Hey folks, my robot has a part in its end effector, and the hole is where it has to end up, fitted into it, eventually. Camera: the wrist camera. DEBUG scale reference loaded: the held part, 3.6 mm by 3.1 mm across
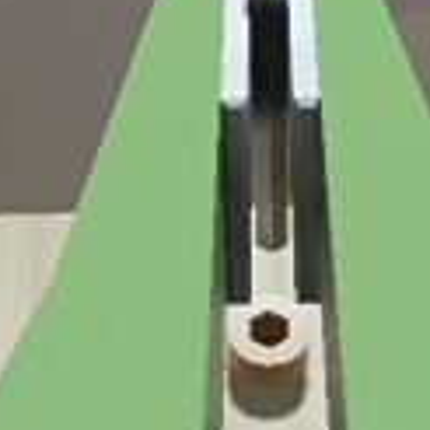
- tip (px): [272, 239]
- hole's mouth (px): [269, 329]
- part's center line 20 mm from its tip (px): [270, 97]
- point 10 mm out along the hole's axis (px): [270, 272]
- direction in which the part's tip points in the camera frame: [0.01, 0.65, 0.76]
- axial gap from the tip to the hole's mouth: 18 mm
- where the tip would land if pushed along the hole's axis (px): [269, 346]
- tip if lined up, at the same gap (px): [271, 221]

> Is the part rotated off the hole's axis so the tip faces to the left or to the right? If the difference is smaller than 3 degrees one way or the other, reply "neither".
neither

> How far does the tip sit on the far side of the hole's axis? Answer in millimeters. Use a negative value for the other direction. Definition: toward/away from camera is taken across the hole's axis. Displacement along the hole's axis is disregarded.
-2

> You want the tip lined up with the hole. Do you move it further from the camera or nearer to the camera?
further

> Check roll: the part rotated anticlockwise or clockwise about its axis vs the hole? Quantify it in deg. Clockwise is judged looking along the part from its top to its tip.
Can't tell exactly from this view: probably between 6.0 degrees clockwise and 22.0 degrees anticlockwise. I'd look again from closer, or from another side.

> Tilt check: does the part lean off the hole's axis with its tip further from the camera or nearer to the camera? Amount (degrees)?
0.0 degrees
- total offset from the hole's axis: 2 mm
